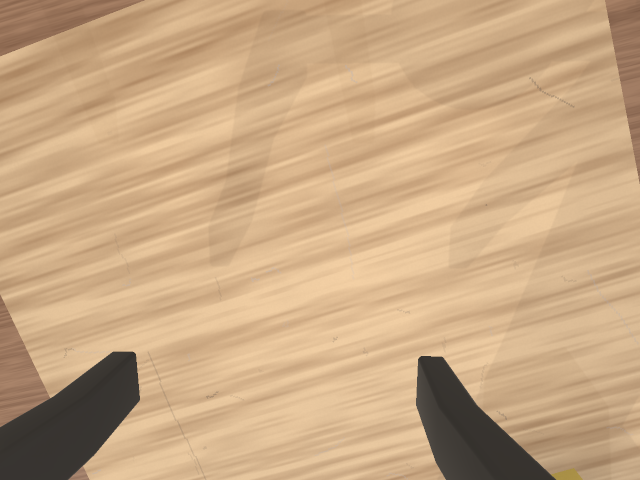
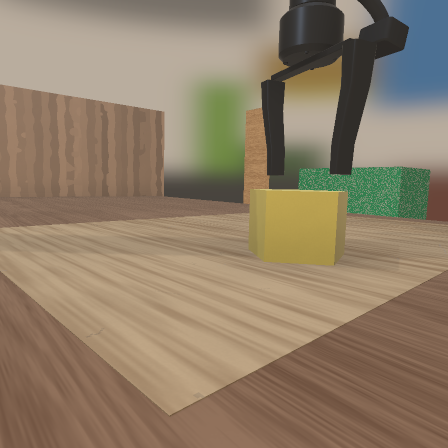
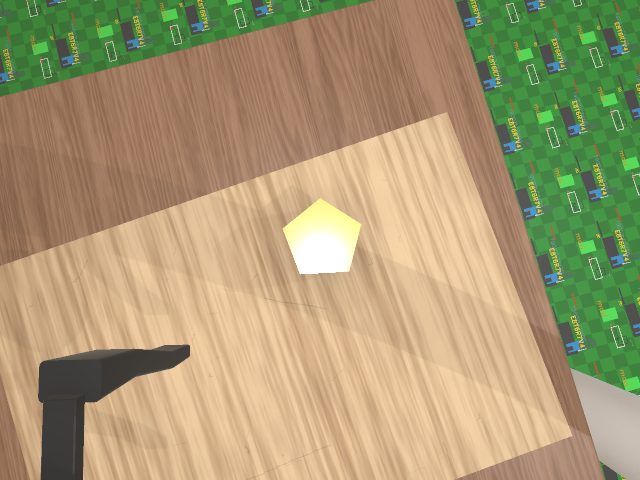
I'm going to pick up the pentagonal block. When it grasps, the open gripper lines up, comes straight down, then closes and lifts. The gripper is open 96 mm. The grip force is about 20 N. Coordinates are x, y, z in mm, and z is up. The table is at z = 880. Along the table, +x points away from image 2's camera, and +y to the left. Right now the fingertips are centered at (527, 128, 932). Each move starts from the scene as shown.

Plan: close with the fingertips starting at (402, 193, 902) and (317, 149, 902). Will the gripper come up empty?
No.

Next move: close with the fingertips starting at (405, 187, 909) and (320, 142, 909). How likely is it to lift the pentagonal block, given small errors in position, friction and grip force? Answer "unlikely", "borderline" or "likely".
likely

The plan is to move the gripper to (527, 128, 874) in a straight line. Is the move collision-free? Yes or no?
No

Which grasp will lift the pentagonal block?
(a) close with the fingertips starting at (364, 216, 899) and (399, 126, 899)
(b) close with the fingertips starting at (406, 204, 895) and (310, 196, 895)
(a)

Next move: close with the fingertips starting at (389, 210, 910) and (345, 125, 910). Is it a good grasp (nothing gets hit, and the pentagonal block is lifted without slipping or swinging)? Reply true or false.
true

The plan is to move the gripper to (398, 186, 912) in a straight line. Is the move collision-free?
No

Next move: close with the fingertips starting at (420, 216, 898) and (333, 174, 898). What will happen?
It slips out as the fingers close.

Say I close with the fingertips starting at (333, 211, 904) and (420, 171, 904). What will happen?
It slips out as the fingers close.

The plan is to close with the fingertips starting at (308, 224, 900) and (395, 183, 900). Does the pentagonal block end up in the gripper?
No.

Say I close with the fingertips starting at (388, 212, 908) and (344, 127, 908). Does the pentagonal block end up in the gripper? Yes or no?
Yes

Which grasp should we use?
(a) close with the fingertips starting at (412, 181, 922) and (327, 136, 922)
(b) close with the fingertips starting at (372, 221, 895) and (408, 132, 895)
(b)

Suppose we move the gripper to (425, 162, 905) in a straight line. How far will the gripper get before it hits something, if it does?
About 102 mm
